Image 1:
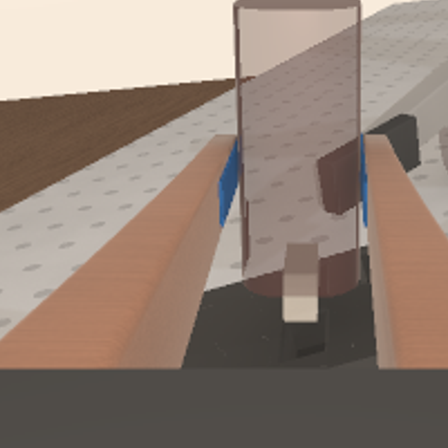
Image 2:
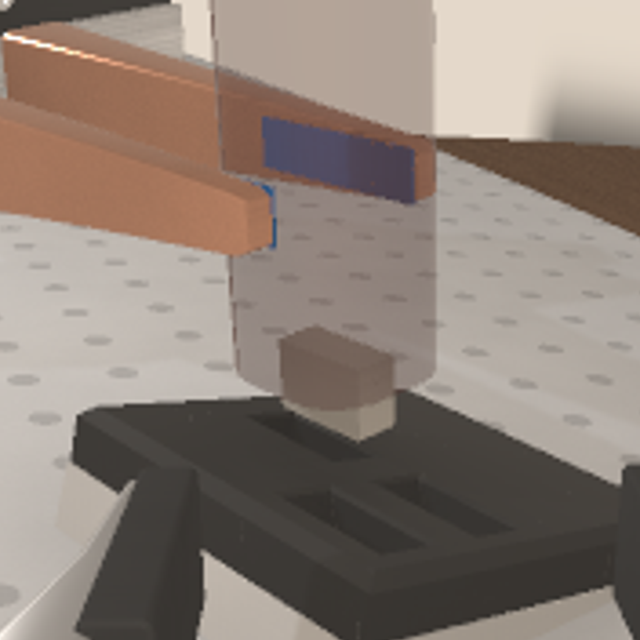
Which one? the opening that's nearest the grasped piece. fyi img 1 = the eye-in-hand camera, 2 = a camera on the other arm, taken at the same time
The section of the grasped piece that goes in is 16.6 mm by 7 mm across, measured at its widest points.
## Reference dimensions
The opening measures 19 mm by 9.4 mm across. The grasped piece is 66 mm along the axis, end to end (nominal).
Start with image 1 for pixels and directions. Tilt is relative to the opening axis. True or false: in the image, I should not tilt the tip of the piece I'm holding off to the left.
True
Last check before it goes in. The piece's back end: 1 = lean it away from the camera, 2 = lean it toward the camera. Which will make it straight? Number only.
1
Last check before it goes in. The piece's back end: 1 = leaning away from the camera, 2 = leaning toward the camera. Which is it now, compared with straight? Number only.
2
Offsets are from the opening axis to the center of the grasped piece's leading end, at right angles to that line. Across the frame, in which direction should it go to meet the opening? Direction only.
left
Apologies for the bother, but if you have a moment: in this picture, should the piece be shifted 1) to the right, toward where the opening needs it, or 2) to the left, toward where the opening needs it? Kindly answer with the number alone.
2
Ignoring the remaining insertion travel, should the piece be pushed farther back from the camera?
No.
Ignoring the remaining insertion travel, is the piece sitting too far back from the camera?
Yes.
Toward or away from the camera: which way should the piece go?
Toward the camera
